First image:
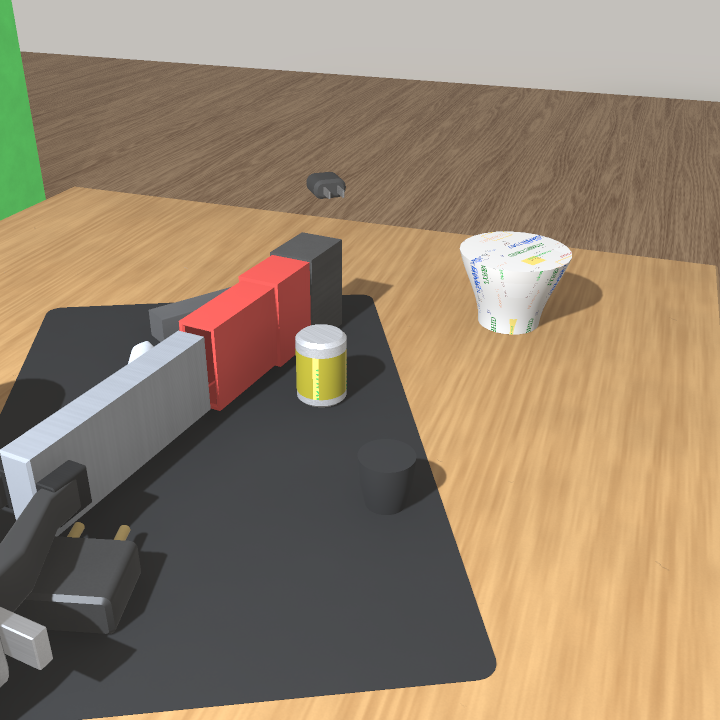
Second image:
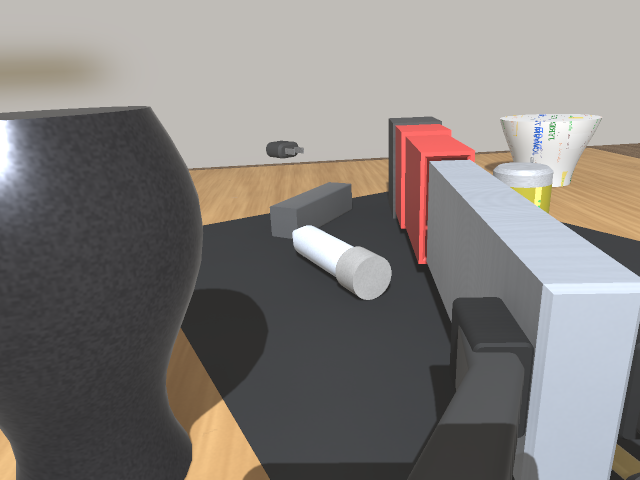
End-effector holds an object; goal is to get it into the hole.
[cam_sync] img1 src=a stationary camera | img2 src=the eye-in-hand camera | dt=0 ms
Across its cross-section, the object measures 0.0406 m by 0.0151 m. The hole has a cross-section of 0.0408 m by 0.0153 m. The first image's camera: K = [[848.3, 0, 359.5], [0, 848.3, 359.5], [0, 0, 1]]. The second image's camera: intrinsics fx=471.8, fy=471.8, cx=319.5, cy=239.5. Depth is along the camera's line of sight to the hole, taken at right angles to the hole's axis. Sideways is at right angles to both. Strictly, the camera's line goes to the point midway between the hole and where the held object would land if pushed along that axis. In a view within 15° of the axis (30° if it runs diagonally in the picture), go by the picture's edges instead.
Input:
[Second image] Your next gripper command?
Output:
It's lined up and straight, so push it straight in.
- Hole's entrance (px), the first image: [199, 366]
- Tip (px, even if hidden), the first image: [196, 369]
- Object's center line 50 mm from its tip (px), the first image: [130, 418]
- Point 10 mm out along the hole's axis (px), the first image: [187, 375]
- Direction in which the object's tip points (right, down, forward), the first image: [0.43, -0.43, 0.79]
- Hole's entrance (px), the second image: [445, 209]
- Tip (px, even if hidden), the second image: [446, 211]
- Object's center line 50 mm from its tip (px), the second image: [479, 257]
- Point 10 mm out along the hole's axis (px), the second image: [450, 216]
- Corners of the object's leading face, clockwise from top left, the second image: [431, 163], [466, 162], [461, 257], [429, 257]
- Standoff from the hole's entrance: 3.0 mm
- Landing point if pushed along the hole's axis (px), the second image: [445, 209]
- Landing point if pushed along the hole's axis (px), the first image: [199, 366]
